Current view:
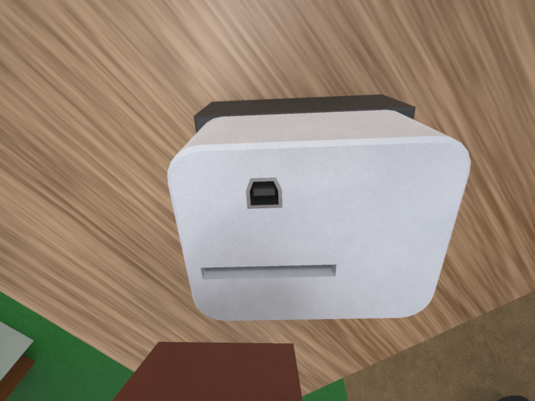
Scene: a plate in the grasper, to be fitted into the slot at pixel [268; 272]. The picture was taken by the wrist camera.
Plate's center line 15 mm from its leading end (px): [217, 376]
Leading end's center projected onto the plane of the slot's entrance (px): [230, 318]

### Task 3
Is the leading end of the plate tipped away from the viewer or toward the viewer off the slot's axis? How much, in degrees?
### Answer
26.7° away

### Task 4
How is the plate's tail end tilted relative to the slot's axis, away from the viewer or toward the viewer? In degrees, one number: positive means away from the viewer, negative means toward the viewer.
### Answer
-26.7

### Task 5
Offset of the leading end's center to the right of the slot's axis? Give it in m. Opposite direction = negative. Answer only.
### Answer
-0.0120

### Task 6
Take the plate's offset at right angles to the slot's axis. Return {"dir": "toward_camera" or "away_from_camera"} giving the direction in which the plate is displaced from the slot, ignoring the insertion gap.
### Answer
{"dir": "away_from_camera"}

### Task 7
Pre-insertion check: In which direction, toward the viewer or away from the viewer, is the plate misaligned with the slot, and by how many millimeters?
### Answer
Away from the viewer, 24.4 mm
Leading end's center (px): [225, 349]
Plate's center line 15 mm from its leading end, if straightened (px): [218, 395]
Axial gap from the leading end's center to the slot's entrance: 0.0131 m

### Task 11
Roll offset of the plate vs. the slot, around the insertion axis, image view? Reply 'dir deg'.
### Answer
cw 2.6

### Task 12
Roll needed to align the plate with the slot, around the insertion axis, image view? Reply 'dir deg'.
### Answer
ccw 2.6
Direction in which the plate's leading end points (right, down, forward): [0.01, 0.00, 1.00]
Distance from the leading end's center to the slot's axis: 0.0271 m
